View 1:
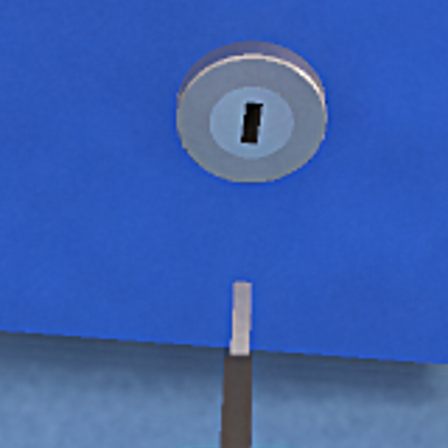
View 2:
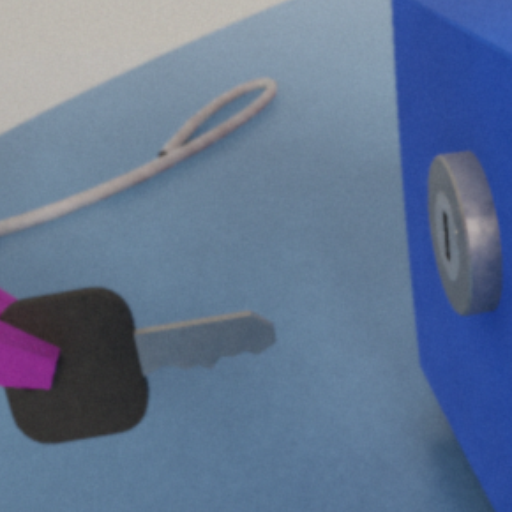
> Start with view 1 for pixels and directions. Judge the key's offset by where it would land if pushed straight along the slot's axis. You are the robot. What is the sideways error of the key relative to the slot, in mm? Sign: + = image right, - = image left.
-2 mm
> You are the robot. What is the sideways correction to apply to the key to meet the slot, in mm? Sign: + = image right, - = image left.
+2 mm
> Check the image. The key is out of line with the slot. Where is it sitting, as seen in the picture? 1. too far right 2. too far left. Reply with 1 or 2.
2
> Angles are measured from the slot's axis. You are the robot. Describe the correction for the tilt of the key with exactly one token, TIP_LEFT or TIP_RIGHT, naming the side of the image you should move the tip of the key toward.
TIP_LEFT
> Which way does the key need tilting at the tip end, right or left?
Left
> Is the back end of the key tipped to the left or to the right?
left
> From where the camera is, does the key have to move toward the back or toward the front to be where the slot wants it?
front
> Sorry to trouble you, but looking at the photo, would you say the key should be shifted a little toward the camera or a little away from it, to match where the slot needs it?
toward
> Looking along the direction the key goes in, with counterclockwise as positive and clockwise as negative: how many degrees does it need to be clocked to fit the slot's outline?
-6.0°
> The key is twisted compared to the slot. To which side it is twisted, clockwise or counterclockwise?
Counterclockwise
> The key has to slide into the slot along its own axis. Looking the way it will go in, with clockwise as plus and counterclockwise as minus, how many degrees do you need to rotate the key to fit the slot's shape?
+6.0°
